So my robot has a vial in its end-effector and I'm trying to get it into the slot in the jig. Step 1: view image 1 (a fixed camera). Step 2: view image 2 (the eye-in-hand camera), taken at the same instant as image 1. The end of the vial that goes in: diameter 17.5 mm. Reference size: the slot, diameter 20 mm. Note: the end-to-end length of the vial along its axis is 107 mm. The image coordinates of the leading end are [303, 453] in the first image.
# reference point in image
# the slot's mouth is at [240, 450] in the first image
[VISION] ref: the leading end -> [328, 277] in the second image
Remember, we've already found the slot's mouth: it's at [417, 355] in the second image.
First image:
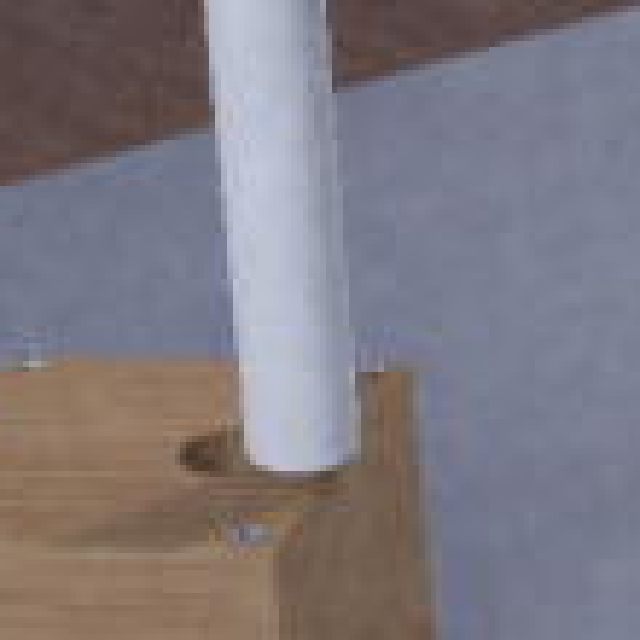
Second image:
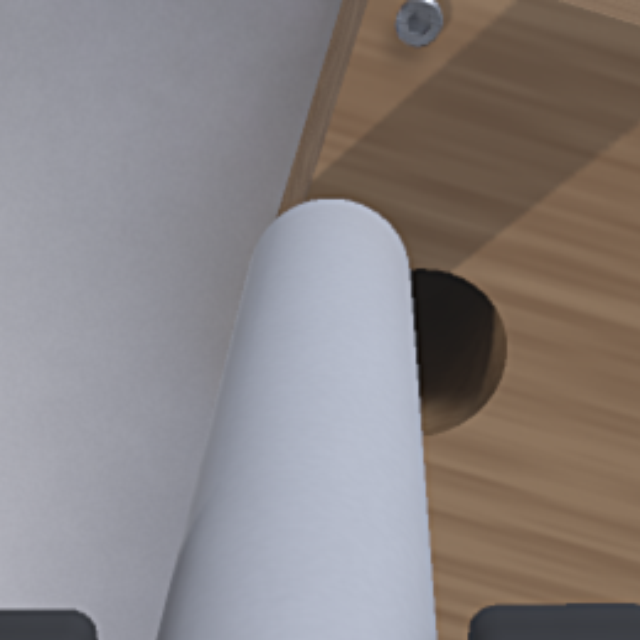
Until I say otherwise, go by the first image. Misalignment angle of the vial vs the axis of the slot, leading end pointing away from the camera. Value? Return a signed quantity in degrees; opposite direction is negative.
+1
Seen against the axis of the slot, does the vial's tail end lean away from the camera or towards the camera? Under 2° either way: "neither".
neither
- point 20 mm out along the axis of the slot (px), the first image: [226, 331]
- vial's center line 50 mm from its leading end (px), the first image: [277, 146]
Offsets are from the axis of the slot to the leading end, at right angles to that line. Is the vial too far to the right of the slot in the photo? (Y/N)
Y
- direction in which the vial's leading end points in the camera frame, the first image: [0.05, 0.91, 0.41]
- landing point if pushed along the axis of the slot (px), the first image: [305, 468]
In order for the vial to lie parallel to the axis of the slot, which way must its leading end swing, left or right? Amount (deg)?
right, 1°
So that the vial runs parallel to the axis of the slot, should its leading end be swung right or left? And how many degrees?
right, 1°
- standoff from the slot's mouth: 0.003 m
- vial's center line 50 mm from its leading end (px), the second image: [312, 461]
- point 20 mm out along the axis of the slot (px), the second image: [426, 425]
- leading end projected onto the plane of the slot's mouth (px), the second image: [328, 270]
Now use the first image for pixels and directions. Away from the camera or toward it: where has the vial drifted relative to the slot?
Toward it
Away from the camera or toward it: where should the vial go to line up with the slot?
Away from it
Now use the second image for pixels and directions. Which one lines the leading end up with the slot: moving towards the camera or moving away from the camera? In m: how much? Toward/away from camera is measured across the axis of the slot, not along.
away, 0.011 m
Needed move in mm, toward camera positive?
-11 mm
